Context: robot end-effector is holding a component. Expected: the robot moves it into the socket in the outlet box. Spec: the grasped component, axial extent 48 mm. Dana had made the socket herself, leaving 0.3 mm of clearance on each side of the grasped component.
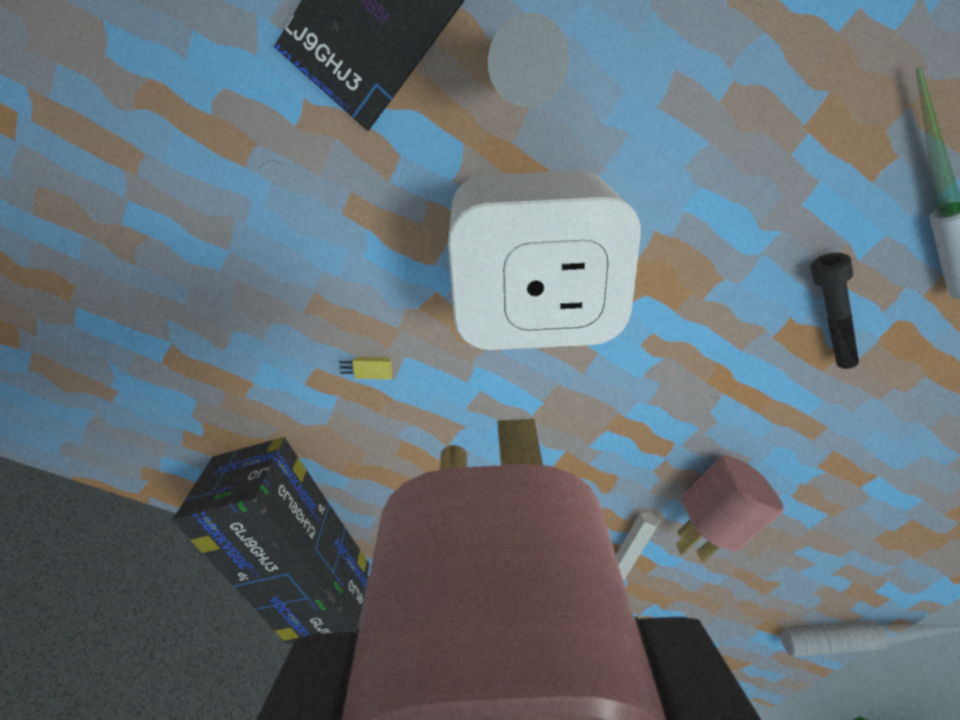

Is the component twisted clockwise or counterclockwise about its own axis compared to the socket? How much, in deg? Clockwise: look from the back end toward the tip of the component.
0°
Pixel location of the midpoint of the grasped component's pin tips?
(487, 451)
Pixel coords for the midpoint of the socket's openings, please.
(555, 287)
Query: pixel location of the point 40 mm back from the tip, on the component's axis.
(500, 697)
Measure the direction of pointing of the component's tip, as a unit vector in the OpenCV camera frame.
[-0.02, -0.51, 0.86]
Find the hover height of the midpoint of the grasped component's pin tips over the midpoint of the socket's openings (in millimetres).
72.4 mm
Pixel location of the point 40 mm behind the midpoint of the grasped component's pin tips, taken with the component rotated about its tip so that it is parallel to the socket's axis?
(498, 700)
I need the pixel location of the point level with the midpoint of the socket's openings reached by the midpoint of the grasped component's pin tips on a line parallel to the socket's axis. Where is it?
(479, 288)
